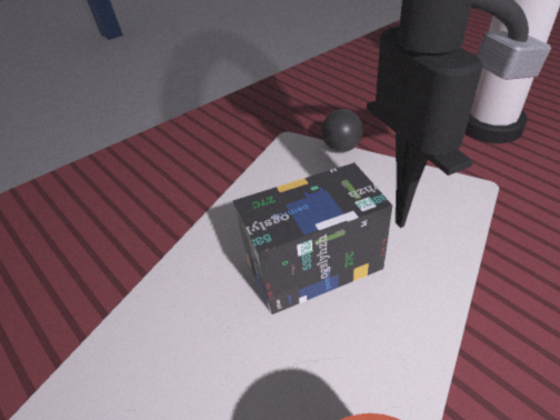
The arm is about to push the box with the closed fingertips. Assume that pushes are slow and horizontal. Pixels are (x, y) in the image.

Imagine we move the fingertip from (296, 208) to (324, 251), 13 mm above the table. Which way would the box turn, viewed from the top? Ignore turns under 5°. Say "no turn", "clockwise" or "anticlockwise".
clockwise

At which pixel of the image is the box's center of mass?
(314, 237)
